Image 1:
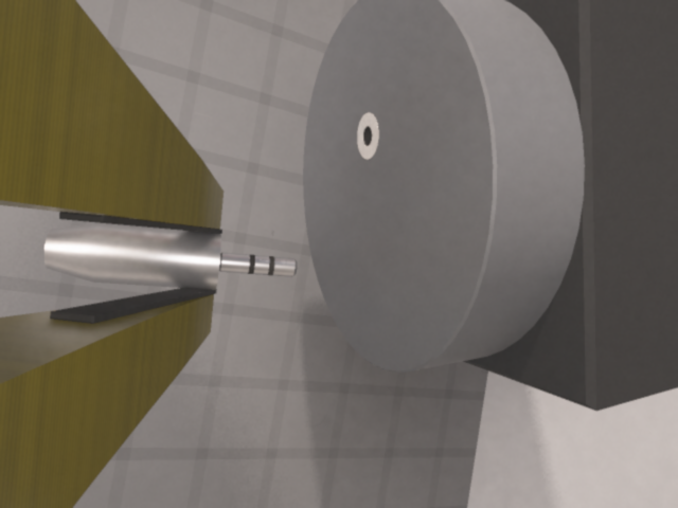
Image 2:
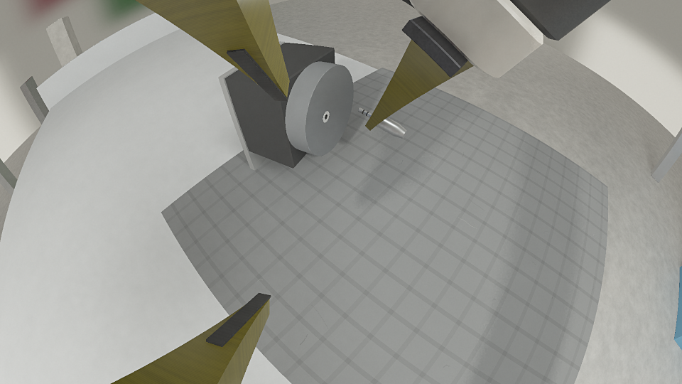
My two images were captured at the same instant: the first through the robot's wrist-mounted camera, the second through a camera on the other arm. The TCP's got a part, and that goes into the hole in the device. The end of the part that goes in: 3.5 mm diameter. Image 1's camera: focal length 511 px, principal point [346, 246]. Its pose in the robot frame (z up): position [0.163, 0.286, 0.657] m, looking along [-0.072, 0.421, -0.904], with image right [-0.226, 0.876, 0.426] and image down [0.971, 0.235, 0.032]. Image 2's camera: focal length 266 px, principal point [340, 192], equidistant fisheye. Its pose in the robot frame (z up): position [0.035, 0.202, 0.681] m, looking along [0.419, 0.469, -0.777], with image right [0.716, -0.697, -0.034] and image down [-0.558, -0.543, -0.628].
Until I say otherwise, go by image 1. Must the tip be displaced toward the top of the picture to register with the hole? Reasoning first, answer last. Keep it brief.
Tip at [295, 267], hole at [367, 136]
Gap along the axis ≈ 14.2 mm
Pushed straight in, it lands at [364, 261]
Its miss has a component of 125.5 px toward the bottom of the picture
Scale that way ≈ 5.21 px/mm
Offset = 125.5 / 5.21 = 24.1 mm
Final answer: Yes
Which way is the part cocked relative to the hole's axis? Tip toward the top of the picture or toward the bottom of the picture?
Down
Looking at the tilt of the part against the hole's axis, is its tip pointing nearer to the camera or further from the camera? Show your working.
If it were straight, the part would be seen about 71° from end-on
It's seen about 79° from end-on
Its rear end leans 79 - 71 = 8° further from the camera, so its tip points nearer to the camera
Final answer: Nearer
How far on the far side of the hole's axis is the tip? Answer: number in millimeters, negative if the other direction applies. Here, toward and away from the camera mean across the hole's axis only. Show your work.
Image 1: tip at [295, 267], hole at [367, 136]
Image 2: tip at [358, 109], hole at [326, 116]
Let g be the gap along the axis, d the offset away from image 1's camera, and s the offset downward in image 1
s ≈ 24.1 mm
In image 1 it looks 12.3 mm out along the axis: 0.89 g + 0.46 d - 0.06 s = 12.3
In image 2 it looks -12.5 mm across the axis (down is positive): 0.79 d - 0.61 s = -12.5
Solving: g = 14.0 mm, d = 2.8 mm
Final answer: 2.8
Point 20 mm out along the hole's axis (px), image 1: [264, 132]
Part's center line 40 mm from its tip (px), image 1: [53, 248]
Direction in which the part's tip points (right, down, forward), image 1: [0.95, 0.09, 0.29]
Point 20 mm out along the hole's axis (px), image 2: [351, 124]
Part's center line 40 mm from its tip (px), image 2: [404, 134]
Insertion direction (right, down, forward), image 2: [-0.88, -0.35, 0.32]
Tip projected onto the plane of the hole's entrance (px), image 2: [342, 104]
